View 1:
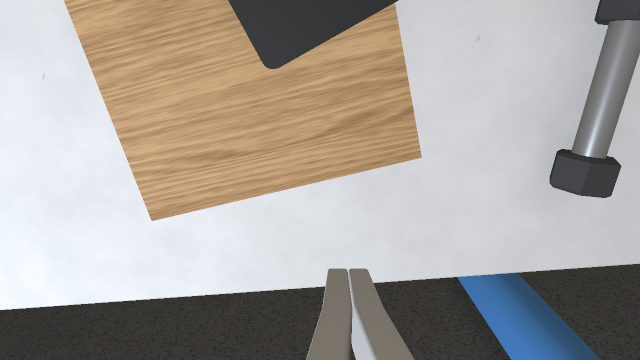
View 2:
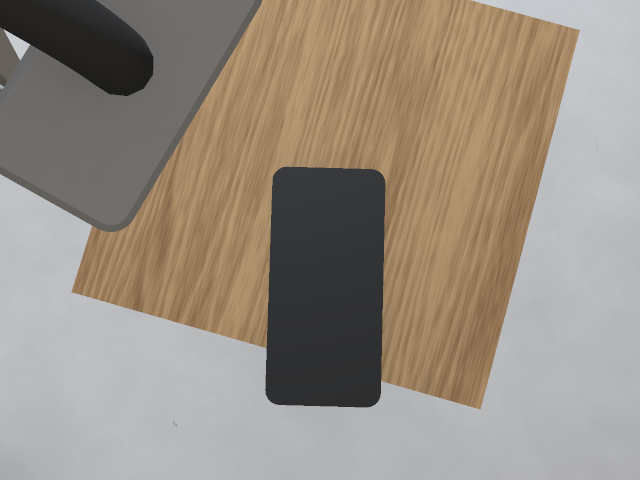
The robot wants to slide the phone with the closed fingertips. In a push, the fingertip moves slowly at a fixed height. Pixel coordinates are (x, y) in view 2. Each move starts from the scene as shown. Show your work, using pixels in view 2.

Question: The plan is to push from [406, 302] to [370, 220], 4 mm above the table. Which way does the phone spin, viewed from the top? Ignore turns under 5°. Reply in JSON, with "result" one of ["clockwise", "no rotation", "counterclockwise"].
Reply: Center of mass: [325, 285]
Looking along the push, its line passes 42 mm right of the center of mass.
Pushing on the right turns it counterclockwise.
Answer: {"result": "counterclockwise"}

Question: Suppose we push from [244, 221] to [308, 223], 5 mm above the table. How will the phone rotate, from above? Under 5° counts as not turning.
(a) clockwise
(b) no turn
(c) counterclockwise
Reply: Center of mass: [325, 285]
Looking along the push, its line passes 39 mm left of the center of mass.
Pushing on the left turns it clockwise.
Answer: a

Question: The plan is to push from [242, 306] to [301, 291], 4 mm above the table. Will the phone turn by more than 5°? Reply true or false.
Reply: Center of mass: [325, 285]
The line of the push goes through the center of mass.
That leaves almost no lever to turn it.
Answer: false

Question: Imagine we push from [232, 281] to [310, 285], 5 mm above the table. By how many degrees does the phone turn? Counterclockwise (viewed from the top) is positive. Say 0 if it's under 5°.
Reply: Center of mass: [325, 285]
The line of the push goes through the center of mass.
That leaves almost no lever to turn it.
Answer: 0

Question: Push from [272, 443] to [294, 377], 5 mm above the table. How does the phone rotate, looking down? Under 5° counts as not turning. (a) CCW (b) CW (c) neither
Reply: Center of mass: [325, 285]
The line of the push goes through the center of mass.
That leaves almost no lever to turn it.
Answer: c

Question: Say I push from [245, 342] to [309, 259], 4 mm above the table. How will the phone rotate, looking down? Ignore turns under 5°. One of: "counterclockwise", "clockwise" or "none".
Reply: Center of mass: [325, 285]
Looking along the push, its line passes 18 mm left of the center of mass.
Pushing on the left turns it clockwise.
Answer: clockwise
